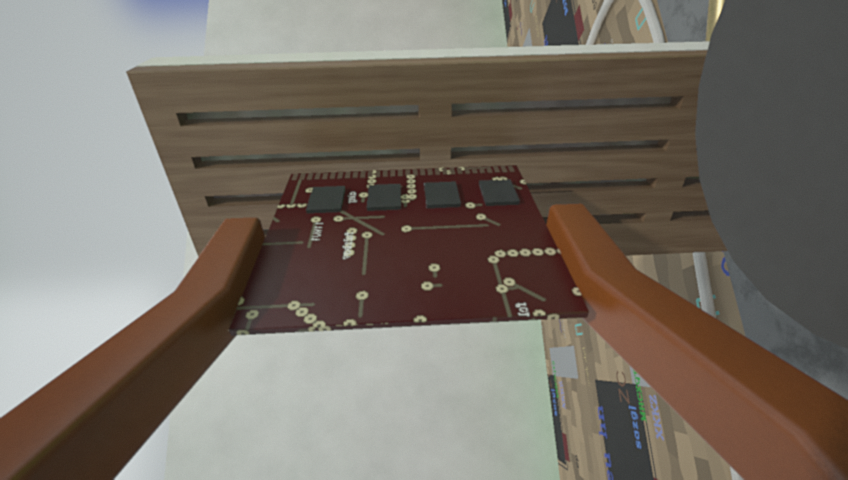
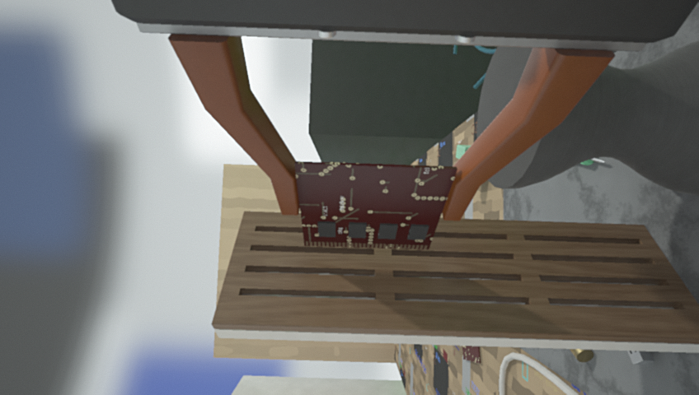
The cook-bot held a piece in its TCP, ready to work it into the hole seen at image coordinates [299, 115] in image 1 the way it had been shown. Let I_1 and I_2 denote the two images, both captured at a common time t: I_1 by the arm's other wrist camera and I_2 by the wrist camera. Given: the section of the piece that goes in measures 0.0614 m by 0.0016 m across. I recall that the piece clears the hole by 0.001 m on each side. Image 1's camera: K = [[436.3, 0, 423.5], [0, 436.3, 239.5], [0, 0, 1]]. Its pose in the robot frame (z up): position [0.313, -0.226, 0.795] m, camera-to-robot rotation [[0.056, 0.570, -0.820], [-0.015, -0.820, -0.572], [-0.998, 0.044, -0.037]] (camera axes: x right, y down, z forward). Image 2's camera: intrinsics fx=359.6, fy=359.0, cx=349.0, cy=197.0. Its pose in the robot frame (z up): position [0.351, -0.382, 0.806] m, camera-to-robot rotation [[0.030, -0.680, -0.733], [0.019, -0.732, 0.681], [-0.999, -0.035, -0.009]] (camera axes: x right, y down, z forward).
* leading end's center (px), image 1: [404, 171]
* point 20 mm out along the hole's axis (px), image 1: [284, 145]
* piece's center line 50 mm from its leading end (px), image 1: [410, 300]
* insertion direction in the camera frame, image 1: [-0.06, -0.57, 0.82]
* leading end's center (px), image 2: [366, 246]
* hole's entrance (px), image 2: [314, 230]
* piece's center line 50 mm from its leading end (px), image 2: [374, 175]
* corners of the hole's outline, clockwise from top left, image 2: [255, 225], [373, 229], [373, 235], [254, 231]
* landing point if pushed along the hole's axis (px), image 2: [365, 254]
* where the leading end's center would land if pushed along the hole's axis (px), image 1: [404, 161]
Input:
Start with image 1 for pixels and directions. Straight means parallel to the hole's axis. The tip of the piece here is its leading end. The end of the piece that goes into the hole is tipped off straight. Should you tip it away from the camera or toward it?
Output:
away
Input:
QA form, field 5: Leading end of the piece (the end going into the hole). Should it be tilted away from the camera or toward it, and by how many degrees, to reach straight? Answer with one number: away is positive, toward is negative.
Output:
2°
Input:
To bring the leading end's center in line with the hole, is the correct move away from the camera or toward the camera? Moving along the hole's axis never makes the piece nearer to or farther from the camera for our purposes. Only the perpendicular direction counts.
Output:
toward
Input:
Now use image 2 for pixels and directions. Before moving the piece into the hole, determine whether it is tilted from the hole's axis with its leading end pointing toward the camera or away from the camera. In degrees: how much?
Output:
away, 2 degrees
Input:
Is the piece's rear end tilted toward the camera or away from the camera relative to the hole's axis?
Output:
toward
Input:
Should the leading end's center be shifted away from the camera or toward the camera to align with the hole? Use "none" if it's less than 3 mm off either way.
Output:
away
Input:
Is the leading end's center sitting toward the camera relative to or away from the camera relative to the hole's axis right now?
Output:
toward
